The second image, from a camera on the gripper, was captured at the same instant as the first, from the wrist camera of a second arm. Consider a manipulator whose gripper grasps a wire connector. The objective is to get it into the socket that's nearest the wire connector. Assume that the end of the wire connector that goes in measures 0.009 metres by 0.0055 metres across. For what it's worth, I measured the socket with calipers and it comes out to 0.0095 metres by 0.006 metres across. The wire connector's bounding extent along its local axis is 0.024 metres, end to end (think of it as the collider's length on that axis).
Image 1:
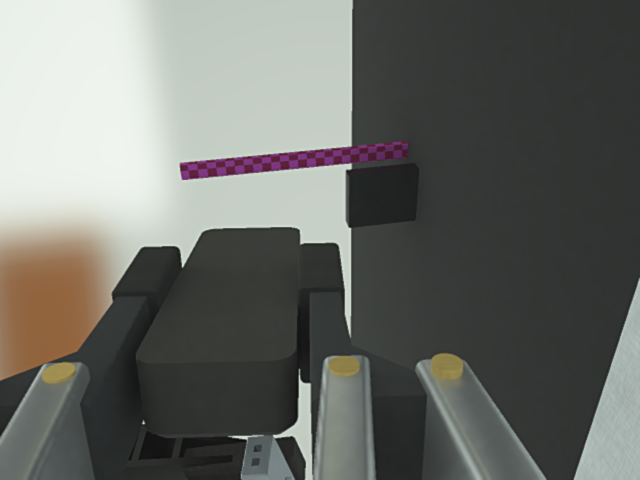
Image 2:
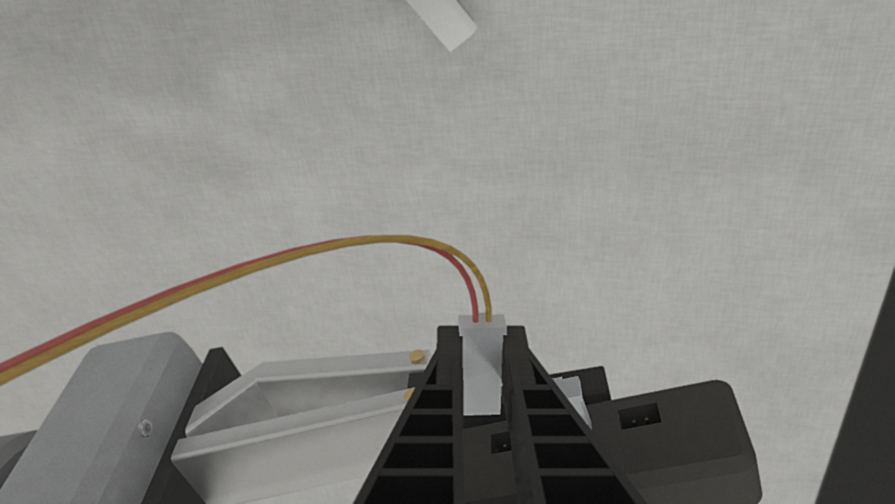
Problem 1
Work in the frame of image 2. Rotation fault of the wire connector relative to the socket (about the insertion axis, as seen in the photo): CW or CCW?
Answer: CCW
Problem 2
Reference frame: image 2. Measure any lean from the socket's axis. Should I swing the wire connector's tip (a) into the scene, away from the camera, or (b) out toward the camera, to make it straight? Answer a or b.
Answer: a
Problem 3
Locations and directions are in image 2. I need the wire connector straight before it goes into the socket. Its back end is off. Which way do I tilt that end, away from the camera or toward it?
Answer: Toward the camera.
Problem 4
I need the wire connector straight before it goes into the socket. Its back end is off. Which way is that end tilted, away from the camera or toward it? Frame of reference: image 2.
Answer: Away from the camera.
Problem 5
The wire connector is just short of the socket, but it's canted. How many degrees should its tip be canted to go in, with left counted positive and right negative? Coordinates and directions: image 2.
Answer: -22°
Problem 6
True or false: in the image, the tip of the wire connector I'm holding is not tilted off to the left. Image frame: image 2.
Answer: False
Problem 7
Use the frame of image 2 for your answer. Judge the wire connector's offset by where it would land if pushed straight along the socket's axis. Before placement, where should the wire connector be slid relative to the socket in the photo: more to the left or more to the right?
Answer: It should be slid more to the right.
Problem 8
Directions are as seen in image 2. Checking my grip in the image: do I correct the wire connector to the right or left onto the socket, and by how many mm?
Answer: Right, 3 mm
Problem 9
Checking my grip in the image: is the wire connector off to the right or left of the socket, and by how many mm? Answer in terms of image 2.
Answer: Left, 3 mm
